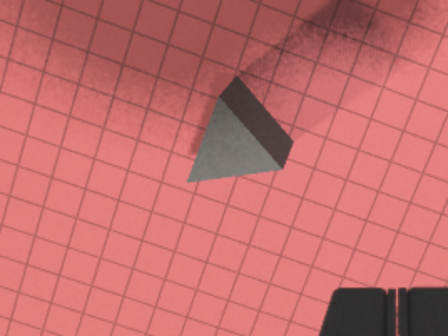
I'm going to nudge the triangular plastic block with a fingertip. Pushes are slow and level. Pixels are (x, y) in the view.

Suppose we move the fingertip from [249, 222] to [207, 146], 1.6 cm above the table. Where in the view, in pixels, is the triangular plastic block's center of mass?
[238, 136]

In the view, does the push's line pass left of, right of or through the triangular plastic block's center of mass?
Left of it

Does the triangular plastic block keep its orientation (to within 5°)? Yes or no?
No
